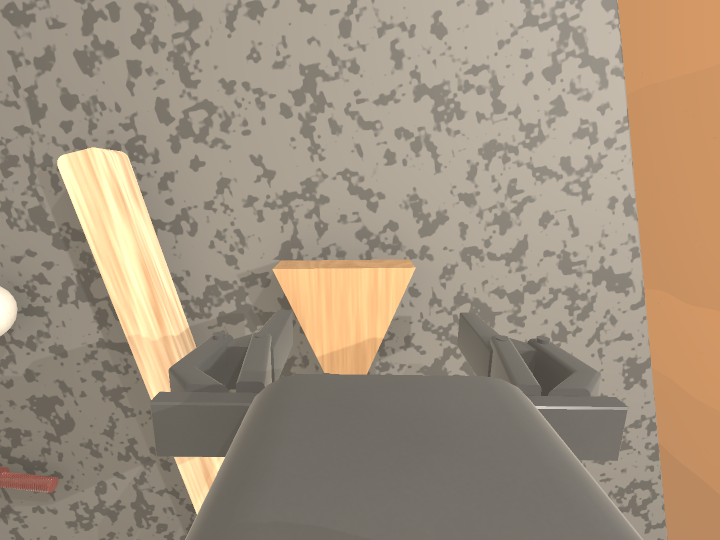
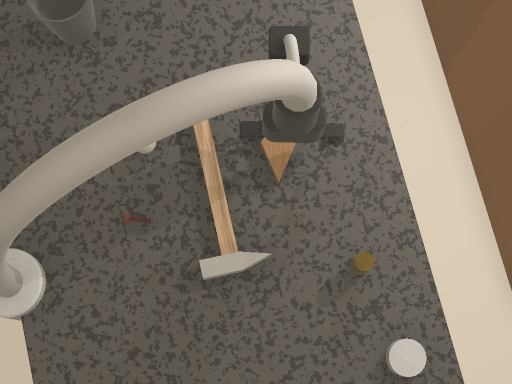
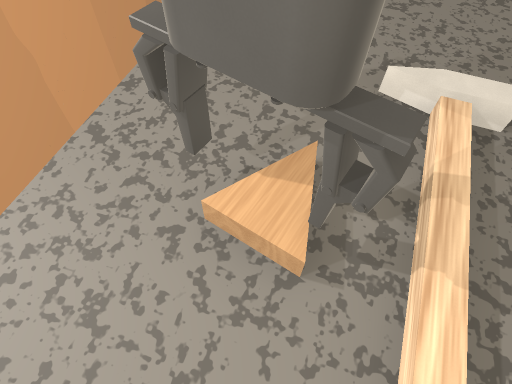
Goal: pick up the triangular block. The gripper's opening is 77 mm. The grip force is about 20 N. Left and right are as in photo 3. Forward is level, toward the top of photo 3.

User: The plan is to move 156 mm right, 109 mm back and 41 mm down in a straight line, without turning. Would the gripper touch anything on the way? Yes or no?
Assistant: Yes
